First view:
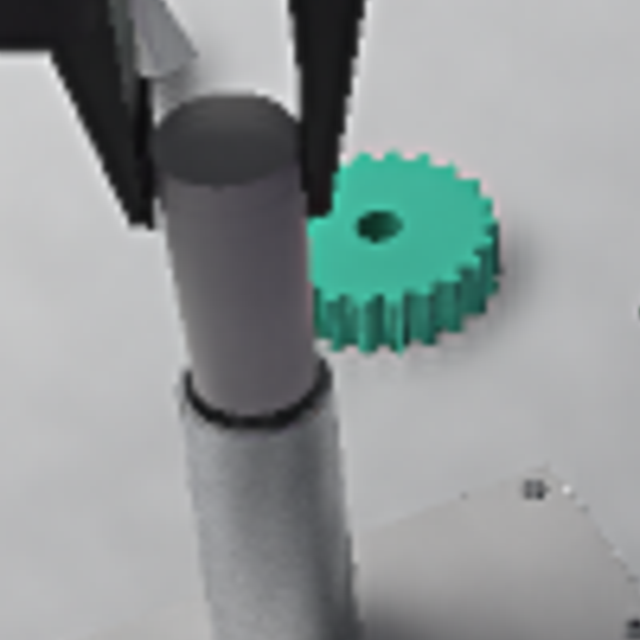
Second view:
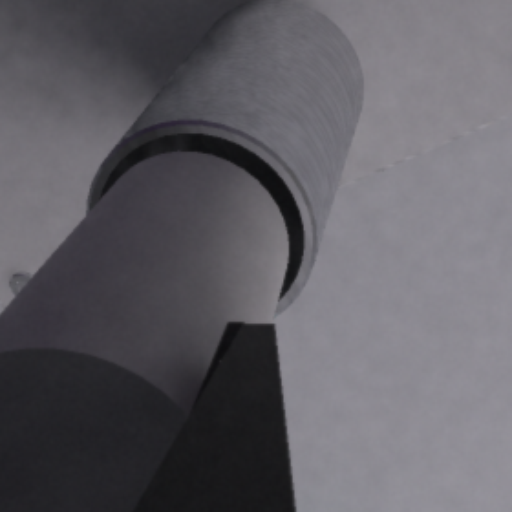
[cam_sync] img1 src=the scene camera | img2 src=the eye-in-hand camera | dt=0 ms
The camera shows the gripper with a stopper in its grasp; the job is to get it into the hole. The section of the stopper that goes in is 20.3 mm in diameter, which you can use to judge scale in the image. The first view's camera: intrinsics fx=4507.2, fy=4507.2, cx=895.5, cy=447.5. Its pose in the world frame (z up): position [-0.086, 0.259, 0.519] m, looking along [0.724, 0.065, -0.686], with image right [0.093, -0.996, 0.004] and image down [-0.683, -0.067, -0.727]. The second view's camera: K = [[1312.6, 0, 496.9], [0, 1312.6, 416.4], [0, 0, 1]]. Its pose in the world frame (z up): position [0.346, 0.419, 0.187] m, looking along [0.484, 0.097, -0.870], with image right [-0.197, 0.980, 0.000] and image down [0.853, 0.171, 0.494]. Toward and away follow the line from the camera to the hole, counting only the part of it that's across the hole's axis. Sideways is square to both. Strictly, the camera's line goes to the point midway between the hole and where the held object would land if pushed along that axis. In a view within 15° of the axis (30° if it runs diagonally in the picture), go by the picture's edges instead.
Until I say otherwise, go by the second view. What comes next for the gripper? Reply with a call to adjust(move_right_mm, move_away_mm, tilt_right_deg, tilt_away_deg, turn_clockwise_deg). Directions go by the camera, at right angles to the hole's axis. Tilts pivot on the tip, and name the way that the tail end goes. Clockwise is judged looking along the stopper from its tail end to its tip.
adjust(0.2, -0.1, 0, 0, 0)
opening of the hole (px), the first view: [254, 383]
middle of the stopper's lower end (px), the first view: [254, 372]
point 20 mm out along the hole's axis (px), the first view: [242, 283]
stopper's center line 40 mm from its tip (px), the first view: [228, 166]
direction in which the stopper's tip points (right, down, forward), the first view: [0.00, 0.73, 0.69]
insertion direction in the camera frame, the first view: [0.00, 0.73, 0.69]
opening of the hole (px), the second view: [201, 233]
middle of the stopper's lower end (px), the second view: [194, 242]
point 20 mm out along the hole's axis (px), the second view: [156, 318]
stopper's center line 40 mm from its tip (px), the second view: [85, 448]
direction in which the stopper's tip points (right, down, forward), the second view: [0.00, -0.49, 0.87]
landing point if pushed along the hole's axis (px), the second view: [199, 233]
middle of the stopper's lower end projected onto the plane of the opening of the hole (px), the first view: [256, 383]
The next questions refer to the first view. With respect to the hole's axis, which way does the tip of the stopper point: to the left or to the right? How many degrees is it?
0.0°
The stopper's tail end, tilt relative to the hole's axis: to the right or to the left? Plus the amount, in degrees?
0.0°
